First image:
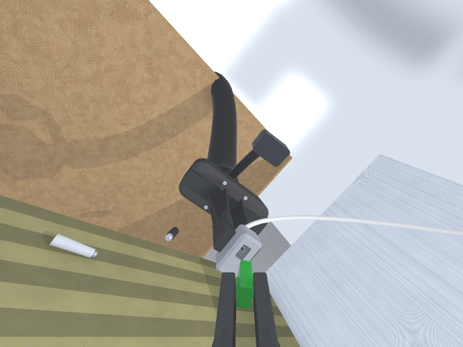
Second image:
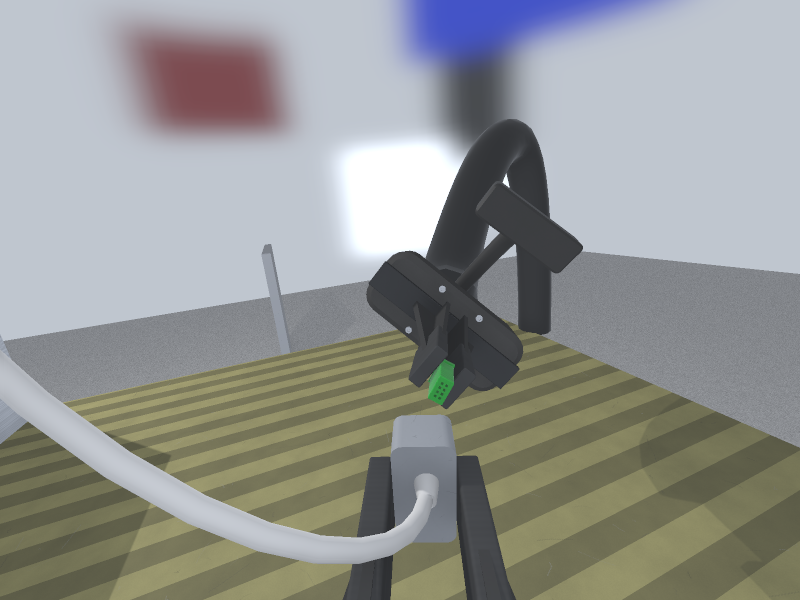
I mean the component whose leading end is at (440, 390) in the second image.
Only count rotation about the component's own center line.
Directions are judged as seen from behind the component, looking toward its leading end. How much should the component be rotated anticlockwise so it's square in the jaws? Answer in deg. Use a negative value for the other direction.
12
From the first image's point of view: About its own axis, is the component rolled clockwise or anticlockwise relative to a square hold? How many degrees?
Clockwise, 12 degrees
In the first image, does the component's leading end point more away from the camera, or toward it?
Away
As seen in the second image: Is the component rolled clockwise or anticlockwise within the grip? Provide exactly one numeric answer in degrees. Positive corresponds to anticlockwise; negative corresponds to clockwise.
12
